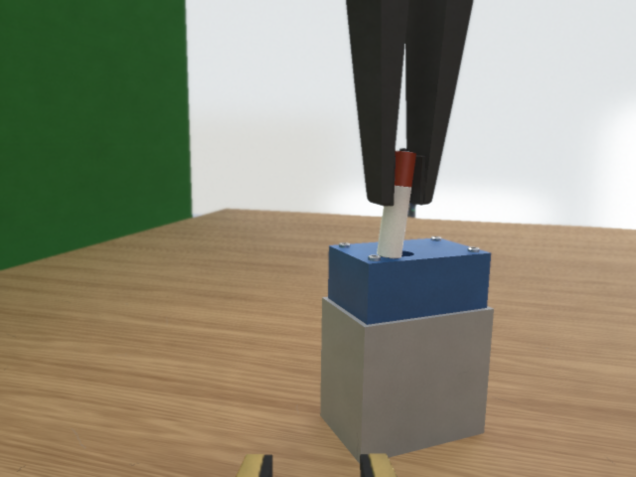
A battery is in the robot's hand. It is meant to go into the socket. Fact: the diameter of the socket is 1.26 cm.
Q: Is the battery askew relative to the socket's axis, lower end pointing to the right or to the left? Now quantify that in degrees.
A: Left, 6°
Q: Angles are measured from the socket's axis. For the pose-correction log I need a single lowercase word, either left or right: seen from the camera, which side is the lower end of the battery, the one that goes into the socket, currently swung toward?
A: left
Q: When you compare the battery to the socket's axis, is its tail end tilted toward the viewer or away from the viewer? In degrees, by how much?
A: Away, 3°
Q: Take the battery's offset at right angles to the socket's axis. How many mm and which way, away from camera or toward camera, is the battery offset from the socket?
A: 9.7 mm toward the camera.
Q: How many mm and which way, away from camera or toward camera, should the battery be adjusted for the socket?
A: 9.7 mm away from the camera.
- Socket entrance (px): (399, 253)
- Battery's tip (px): (388, 256)
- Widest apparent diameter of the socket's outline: 29 px
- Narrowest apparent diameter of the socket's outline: 6 px
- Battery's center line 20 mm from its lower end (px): (395, 209)
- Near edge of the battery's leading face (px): (388, 258)
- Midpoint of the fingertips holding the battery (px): (398, 203)
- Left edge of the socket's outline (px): (385, 252)
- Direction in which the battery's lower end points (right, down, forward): [-0.12, 0.98, 0.15]
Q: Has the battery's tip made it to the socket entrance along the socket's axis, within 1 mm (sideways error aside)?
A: Yes
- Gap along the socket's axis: 0.7 mm
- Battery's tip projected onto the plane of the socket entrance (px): (388, 257)
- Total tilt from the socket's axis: 6°
